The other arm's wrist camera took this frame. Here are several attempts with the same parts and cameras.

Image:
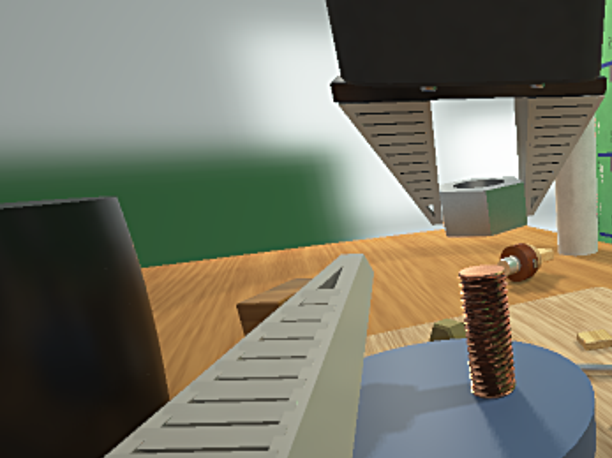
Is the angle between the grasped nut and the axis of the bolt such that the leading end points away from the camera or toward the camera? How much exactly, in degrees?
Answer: away, 5.6°
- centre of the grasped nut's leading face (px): x=484, y=225
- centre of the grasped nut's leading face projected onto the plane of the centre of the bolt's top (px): x=488, y=266

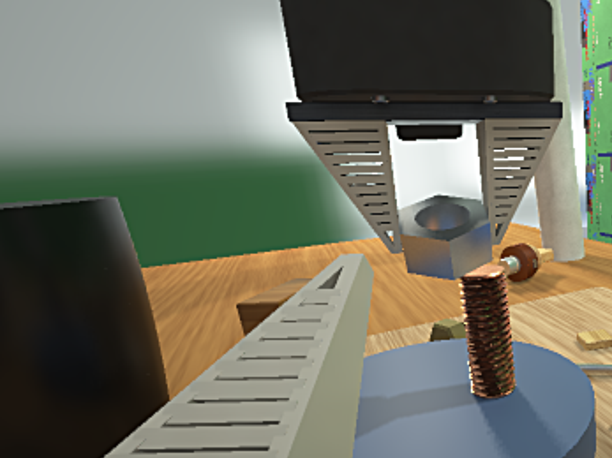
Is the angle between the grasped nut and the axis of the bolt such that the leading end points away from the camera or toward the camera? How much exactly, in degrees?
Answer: away, 21.6°
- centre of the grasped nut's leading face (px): x=448, y=254
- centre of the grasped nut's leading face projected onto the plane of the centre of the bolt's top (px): x=450, y=274

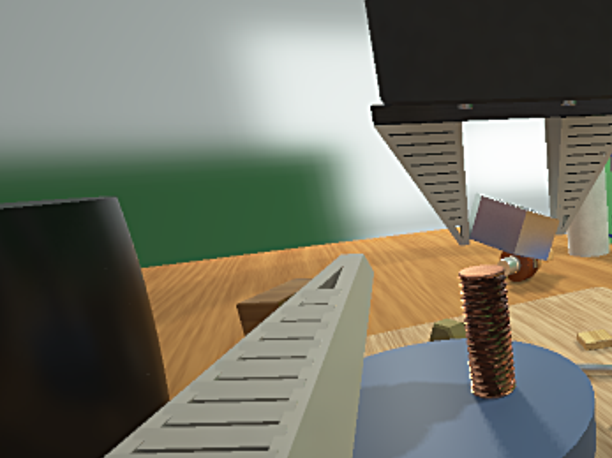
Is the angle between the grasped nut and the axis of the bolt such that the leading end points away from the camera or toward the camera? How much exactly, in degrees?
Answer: toward, 2.9°
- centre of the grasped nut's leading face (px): x=505, y=246
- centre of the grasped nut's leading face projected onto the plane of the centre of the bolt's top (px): x=506, y=266

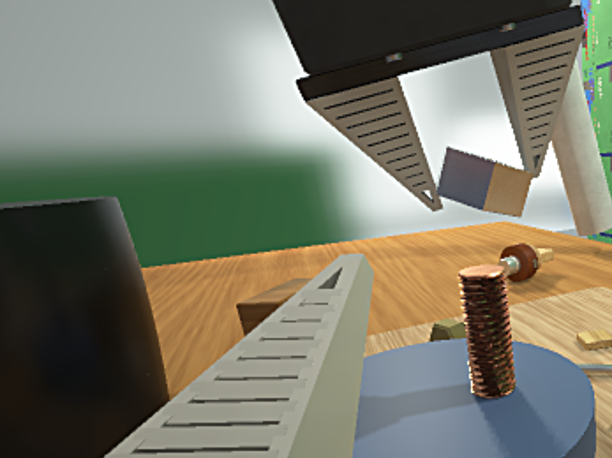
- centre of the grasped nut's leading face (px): x=476, y=202
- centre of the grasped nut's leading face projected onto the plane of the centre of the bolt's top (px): x=483, y=271

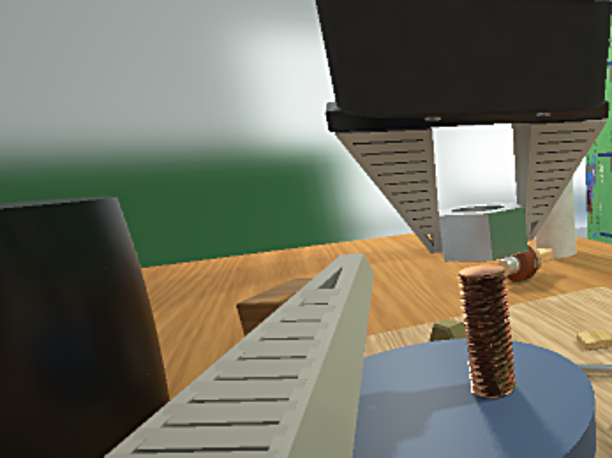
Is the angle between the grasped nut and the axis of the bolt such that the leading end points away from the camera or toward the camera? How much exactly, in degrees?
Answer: away, 0.1°
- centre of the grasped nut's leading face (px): x=482, y=252
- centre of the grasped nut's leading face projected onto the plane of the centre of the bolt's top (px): x=484, y=272

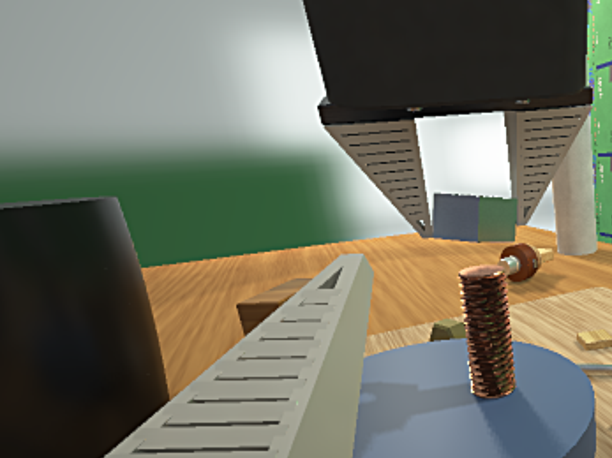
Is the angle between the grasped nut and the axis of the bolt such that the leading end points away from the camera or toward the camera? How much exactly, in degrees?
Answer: toward, 3.6°
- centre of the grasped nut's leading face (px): x=472, y=237
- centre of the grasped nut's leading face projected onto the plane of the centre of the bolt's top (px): x=475, y=267

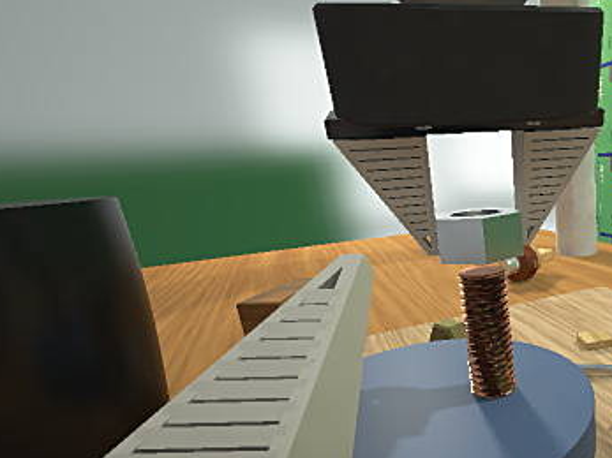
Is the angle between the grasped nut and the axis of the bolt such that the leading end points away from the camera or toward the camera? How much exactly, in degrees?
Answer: 0.0°
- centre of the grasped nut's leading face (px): x=480, y=255
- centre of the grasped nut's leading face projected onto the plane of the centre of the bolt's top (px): x=481, y=270

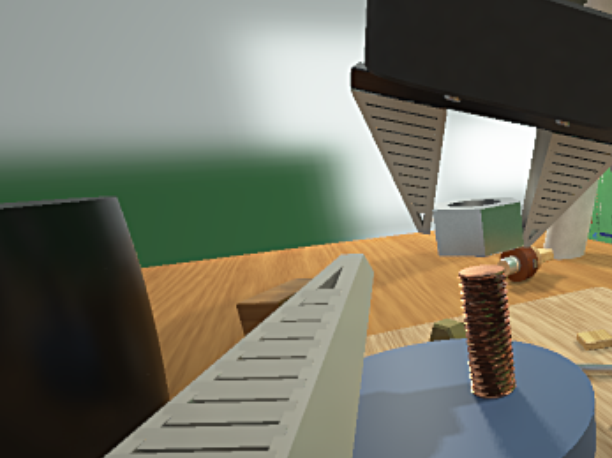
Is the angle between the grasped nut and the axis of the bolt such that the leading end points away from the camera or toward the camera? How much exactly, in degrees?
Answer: away, 1.8°
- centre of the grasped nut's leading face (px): x=479, y=246
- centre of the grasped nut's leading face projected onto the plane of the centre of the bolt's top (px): x=481, y=272
